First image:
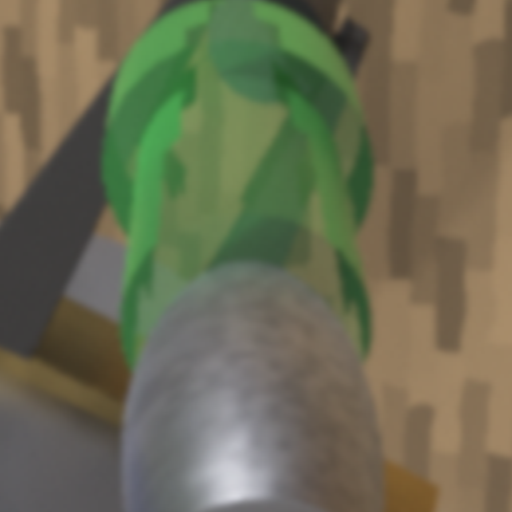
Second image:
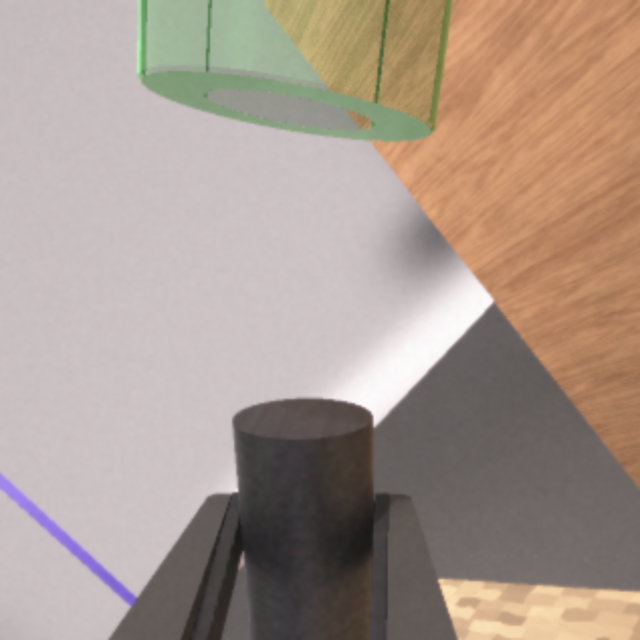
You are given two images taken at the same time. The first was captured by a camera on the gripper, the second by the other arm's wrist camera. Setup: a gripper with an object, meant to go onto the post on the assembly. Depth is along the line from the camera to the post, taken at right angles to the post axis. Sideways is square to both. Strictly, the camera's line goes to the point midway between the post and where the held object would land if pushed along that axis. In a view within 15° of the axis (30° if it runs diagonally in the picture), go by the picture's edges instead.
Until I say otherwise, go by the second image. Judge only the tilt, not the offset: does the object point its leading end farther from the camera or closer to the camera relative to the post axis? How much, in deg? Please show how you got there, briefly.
If it were straight, the object would be seen about 95° from end-on
It's seen about 98° from end-on
Its rear end leans 98 - 95 = 3° farther from the camera, so its leading end points closer to the camera
=> 3° closer
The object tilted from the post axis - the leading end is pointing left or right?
left
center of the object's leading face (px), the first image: (238, 123)
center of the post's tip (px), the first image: (267, 45)
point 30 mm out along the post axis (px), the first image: (233, 132)
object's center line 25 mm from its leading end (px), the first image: (243, 221)
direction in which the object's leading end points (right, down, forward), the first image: [-0.15, -0.57, 0.81]
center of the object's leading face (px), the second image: (291, 111)
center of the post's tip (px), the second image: (303, 416)
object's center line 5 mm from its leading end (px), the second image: (296, 45)
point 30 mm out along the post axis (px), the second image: (288, 74)
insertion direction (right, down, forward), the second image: [-0.01, 0.92, 0.38]
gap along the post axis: 27.2 mm
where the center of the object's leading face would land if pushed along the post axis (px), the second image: (304, 416)
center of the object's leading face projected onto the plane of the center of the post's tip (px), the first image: (268, 46)
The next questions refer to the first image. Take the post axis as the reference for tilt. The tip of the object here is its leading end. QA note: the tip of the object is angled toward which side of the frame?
Left
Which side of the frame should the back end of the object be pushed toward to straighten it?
Left
